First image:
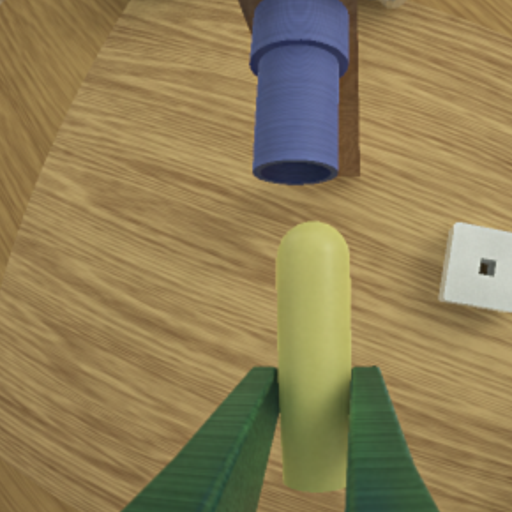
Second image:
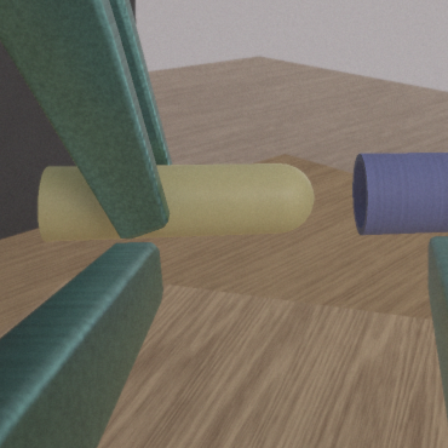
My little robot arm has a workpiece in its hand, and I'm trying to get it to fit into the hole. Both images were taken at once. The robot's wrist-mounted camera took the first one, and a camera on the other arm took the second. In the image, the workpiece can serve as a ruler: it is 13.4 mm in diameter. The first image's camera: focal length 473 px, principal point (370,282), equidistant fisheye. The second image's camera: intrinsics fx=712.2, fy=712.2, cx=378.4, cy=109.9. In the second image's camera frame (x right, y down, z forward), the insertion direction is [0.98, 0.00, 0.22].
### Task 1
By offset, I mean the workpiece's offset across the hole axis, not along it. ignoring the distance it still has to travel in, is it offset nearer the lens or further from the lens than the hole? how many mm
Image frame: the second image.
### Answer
nearer the lens, 3.7 mm
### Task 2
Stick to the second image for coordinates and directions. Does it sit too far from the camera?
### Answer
No.
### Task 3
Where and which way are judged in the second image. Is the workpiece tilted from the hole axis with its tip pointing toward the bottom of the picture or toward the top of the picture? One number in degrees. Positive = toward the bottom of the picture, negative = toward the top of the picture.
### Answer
0
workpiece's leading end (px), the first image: (313,222)
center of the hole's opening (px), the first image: (295,173)
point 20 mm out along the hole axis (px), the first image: (294,277)
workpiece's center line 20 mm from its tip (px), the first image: (314,331)
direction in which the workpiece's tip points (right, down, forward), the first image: [-0.02, -1.00, 0.07]
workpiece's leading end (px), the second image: (313,197)
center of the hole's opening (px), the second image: (359,194)
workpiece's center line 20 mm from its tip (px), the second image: (207,199)
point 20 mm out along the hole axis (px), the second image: (260,196)
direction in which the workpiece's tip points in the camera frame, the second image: [0.98, 0.00, 0.22]
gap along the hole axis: 10.0 mm
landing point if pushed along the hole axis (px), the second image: (363,196)
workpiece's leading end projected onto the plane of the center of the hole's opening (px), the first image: (313,171)
